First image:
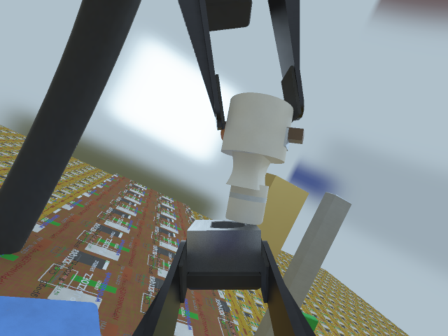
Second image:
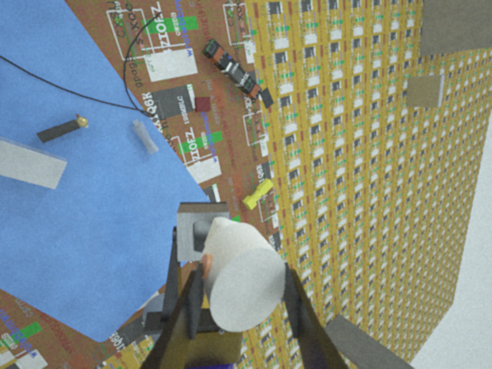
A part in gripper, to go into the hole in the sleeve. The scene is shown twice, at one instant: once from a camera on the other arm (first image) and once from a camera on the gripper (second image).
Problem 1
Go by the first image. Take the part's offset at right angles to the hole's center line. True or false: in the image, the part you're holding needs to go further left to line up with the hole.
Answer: True
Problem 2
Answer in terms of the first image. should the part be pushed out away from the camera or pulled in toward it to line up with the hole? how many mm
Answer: pulled in toward the camera, 4.3 mm
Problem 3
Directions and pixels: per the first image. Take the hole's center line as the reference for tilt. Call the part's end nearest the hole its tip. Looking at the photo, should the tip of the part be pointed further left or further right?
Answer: It should be pointed further right.
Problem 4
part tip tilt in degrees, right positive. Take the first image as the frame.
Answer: -10
